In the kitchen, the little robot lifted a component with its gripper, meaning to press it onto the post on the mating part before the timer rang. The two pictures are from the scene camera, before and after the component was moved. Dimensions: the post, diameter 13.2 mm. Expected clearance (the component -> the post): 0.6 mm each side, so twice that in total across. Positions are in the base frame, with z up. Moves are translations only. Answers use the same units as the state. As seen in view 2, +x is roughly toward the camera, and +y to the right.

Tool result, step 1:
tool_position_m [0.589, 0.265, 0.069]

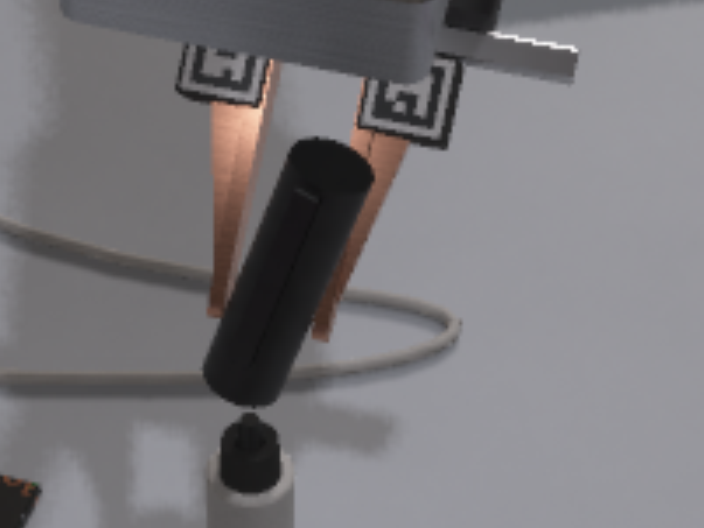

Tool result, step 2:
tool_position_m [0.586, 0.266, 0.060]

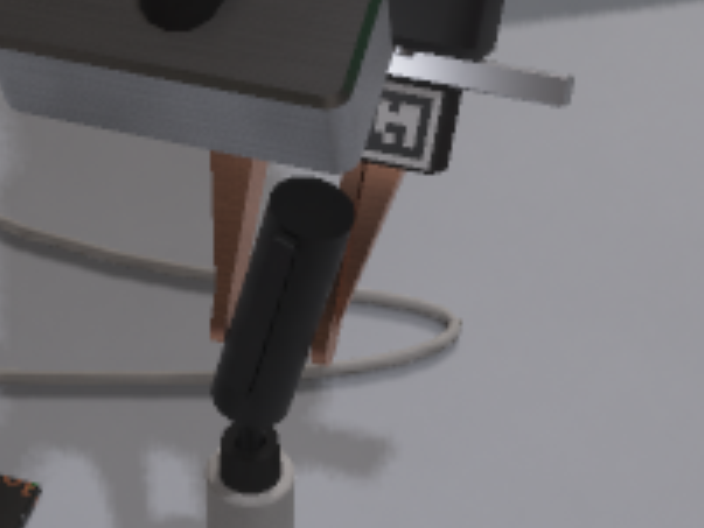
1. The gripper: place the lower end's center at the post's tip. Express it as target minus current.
[0.000, 0.000, -0.006]

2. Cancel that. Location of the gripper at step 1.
[0.589, 0.265, 0.069]
